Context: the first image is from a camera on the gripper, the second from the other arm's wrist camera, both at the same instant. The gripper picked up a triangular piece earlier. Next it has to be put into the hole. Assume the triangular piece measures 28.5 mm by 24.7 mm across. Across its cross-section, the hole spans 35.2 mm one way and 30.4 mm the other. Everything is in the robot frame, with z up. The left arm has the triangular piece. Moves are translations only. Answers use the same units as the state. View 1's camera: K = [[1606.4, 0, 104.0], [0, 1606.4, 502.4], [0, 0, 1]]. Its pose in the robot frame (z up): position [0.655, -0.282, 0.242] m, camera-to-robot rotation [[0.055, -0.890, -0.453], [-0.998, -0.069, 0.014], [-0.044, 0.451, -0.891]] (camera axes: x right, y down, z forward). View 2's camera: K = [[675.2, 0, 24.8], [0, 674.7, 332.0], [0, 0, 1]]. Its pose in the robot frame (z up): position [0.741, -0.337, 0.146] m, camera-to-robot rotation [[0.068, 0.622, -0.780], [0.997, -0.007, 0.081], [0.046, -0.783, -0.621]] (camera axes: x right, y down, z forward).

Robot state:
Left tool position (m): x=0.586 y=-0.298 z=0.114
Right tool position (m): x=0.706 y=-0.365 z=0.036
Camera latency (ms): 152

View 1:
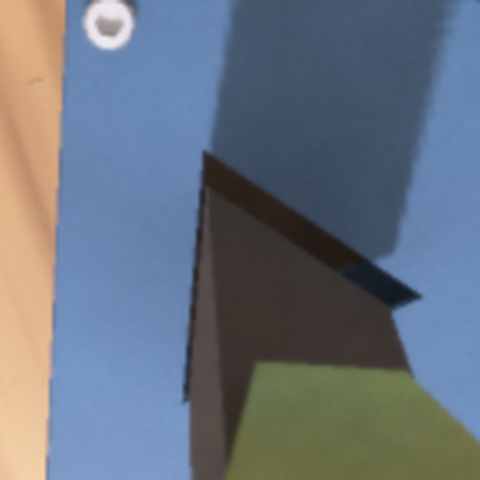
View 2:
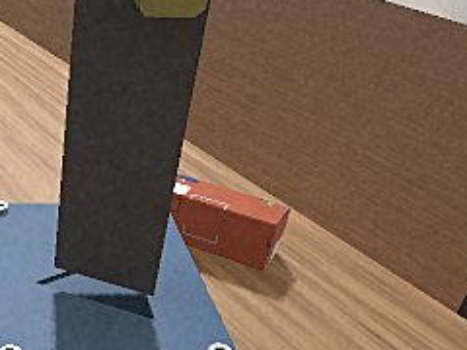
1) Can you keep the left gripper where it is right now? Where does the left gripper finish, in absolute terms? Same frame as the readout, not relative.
x=0.586 y=-0.298 z=0.114
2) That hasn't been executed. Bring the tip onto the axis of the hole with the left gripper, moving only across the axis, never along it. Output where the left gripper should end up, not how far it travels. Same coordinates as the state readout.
x=0.586 y=-0.299 z=0.114
